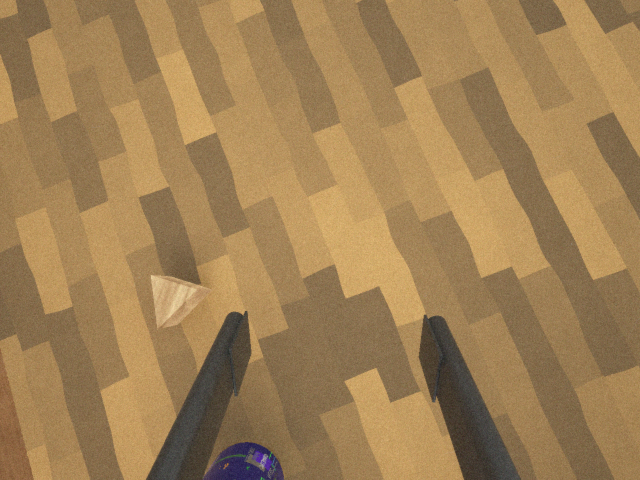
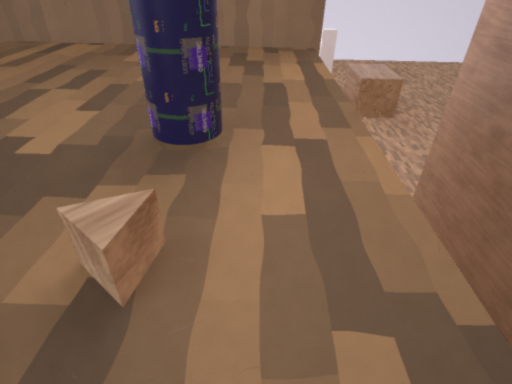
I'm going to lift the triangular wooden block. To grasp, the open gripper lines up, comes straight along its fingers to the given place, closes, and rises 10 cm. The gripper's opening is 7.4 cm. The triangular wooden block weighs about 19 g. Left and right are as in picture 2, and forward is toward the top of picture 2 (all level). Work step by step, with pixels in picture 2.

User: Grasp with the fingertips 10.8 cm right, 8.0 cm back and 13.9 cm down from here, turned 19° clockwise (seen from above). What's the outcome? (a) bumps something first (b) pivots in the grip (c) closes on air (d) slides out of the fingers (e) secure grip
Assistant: Open fingertips: (30, 200) and (99, 284)
Their height above the table: 3.7 cm
Way in: clear.
The fingers overlap it by 0.8 cm from their tips.
Width at the pads: 4.1 cm
Once gripped, the pads press on it head-on.
Weight: about 19 g
Center of mass: (115, 242)
The pads can hold that.
Answer: e
